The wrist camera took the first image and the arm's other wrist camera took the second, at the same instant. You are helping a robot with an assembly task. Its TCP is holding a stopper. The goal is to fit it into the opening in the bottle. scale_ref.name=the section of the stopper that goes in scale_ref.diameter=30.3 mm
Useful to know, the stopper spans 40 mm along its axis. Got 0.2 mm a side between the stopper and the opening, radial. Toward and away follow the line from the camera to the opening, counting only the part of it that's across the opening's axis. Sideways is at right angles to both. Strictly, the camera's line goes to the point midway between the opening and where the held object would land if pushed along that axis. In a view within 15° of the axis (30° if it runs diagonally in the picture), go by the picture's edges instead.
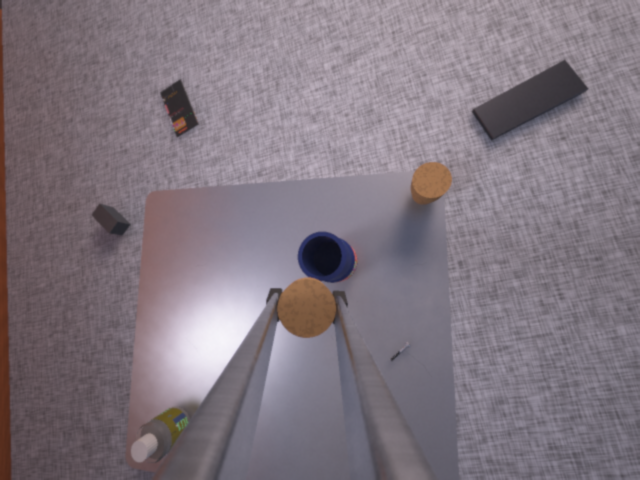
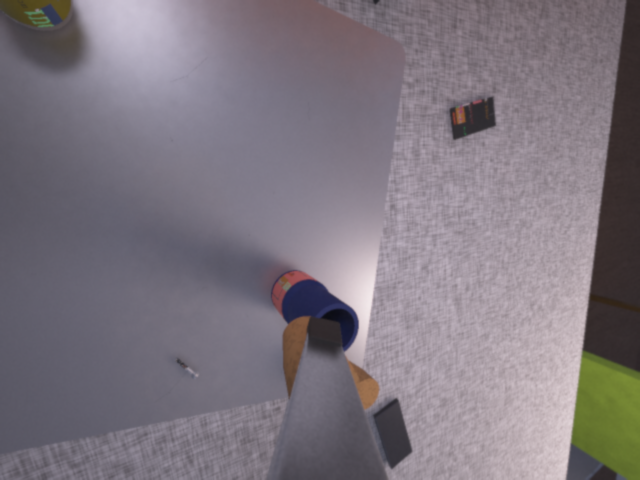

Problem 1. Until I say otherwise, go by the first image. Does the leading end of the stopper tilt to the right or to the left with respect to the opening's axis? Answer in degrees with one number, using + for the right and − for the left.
-14.0

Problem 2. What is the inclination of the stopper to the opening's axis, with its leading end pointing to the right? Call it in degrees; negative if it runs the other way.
-14.0

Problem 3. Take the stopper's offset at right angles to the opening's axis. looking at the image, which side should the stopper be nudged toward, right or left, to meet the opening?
right

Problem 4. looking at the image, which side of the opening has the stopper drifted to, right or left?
left

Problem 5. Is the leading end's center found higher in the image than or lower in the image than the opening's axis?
Lower

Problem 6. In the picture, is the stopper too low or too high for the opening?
It's too low in the picture.

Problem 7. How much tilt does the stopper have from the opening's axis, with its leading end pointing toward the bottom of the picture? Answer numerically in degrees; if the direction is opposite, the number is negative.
-4.7
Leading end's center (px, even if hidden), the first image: [307, 296]
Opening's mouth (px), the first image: [321, 256]
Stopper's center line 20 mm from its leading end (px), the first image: [307, 301]
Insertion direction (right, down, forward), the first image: [0.22, 0.11, 0.97]
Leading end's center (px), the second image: [302, 333]
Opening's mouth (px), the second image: [334, 330]
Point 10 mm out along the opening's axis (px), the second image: [342, 337]
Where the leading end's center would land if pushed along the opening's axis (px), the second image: [294, 323]
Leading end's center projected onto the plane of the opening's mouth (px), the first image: [311, 295]

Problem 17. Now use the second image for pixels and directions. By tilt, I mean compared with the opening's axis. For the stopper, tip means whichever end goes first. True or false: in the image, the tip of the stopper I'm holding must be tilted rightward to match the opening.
False

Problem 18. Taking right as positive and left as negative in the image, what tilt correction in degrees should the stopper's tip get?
-13.4°
